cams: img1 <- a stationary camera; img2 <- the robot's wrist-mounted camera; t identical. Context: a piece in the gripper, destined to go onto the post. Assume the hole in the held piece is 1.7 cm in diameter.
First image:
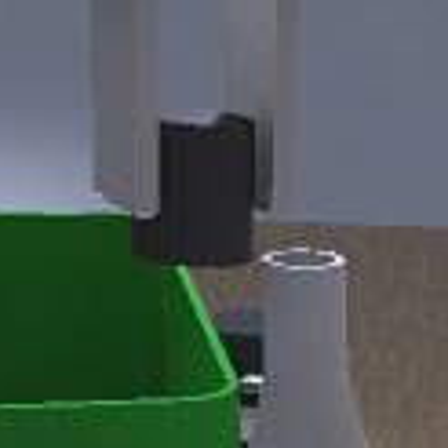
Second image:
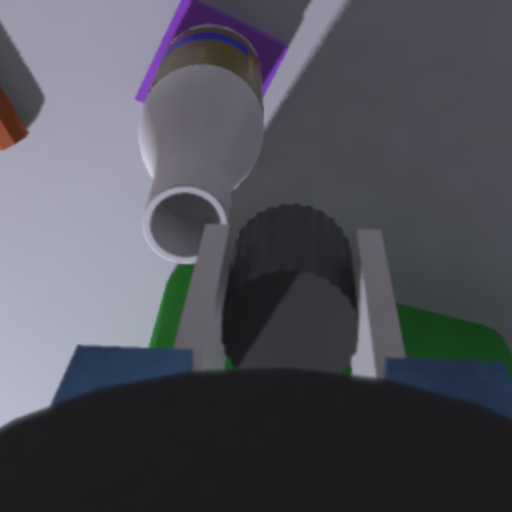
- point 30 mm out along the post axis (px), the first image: x=299, y=93
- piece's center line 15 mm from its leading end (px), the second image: x=290, y=300
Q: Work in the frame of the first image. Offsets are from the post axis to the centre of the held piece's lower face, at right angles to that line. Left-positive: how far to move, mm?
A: -20 mm
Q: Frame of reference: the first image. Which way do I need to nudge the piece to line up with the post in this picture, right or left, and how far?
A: Right, 20 mm
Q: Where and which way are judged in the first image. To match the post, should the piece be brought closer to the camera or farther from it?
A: Farther
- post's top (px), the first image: x=303, y=258
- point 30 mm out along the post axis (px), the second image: x=170, y=312
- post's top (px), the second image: x=185, y=225
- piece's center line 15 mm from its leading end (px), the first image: x=193, y=172
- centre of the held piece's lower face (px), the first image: x=193, y=255
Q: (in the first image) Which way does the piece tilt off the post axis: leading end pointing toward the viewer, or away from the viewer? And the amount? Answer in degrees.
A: toward, 1°
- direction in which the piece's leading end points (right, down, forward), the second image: [0.04, -0.33, 0.94]
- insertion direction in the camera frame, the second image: [-0.02, -0.32, 0.95]
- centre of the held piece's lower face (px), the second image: x=292, y=258
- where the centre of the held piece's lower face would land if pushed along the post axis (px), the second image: x=291, y=256
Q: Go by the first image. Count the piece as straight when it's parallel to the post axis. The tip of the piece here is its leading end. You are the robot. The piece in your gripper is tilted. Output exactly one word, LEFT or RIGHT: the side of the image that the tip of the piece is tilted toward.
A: LEFT
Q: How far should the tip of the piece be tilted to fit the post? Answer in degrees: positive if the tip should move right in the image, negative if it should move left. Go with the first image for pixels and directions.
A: +3°
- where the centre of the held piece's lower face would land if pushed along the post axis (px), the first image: x=193, y=259
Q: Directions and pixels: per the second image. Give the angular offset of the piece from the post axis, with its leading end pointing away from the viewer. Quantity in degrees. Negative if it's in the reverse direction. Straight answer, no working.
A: 0
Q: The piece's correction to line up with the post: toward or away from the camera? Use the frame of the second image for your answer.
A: Toward
